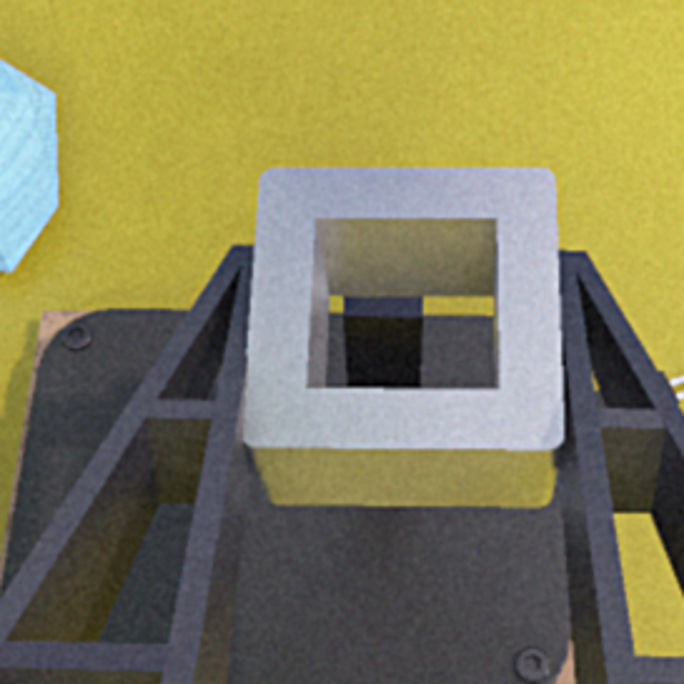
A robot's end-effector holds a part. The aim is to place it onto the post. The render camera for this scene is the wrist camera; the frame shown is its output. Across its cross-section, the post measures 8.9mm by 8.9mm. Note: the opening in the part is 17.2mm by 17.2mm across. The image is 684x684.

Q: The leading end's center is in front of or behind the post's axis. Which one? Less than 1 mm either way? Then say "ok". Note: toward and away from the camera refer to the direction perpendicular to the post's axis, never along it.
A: In front

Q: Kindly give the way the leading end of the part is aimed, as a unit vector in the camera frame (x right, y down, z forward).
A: [0.04, 0.45, 0.89]

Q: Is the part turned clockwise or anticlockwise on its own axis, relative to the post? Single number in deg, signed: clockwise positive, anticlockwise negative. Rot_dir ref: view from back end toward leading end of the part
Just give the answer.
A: 0

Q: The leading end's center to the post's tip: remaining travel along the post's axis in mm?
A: 8 mm

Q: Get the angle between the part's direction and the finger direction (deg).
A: 67 deg

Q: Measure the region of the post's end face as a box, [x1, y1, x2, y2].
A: [342, 246, 424, 317]

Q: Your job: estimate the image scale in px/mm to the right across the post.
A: 8.9

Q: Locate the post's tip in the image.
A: x=384, y=281

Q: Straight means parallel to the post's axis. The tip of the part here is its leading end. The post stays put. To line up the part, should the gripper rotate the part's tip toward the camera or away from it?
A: Rotate the tip 4° toward the camera.

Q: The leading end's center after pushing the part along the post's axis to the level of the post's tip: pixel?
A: x=409, y=406

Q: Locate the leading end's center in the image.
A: x=409, y=372

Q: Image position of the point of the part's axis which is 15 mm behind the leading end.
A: x=405, y=311

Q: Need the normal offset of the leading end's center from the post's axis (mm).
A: 16 mm
